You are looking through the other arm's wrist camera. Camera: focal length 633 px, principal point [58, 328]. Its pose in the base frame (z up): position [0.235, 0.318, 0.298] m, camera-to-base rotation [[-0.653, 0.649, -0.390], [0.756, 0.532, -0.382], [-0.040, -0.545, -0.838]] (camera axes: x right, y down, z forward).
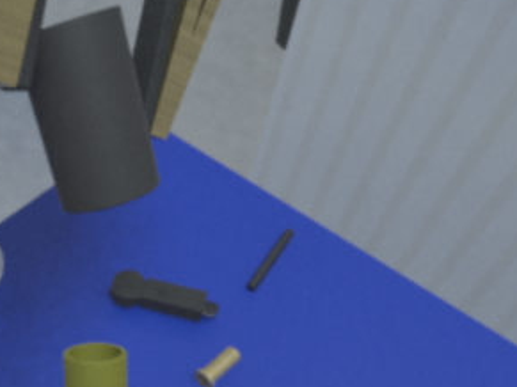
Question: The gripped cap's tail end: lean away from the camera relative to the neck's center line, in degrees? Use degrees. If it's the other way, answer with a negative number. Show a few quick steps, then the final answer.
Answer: If it were straight, the gripped cap would be seen about 85° from end-on
It's seen about 78° from end-on
Its tail end leans 85 - 78 = 7° towards the camera, so its leading end points away from the camera
So: -7

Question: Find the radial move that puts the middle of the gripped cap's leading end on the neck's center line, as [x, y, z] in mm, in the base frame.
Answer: [4.4, -0.5, 2.5]

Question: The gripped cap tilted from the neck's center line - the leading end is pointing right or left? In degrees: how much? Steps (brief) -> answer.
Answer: Leading end at [110, 196]
20 mm back along its center line: [75, 62]
If it were straight, that would be at [108, 57]
The difference has a component of 32.5 px left
At about 6.92 px/mm, that's 32.5 / 6.92 = 4.7 mm
Its tail end leans asin(4.7 / 20) = 14° that way, so its leading end points right
So: right, 14°

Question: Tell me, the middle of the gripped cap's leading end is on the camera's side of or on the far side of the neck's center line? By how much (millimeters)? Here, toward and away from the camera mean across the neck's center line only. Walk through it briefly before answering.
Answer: Leading end at [110, 196], neck at [94, 352]
Gap along the axis ≈ 24.1 mm
Pushed straight on, it lands at [113, 344]
Its miss has a component of 7.7 px away from the camera
Scale that way ≈ 1.92 px/mm
Offset = 7.7 / 1.92 = 4.0 mm
So: far side, 4.0 mm

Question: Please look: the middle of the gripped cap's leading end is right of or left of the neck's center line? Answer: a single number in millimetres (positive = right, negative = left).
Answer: 3.1

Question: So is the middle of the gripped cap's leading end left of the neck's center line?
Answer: no

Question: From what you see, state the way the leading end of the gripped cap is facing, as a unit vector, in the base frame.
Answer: [0.24, 0.54, -0.81]

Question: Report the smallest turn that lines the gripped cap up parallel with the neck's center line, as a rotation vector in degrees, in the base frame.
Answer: [-3, -12, -9]
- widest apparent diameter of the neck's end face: 64 px
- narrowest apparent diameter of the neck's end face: 20 px
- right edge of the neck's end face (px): [126, 351]
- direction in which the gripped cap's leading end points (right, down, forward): [0.28, 0.88, 0.38]
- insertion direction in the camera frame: [0.04, 0.96, 0.28]
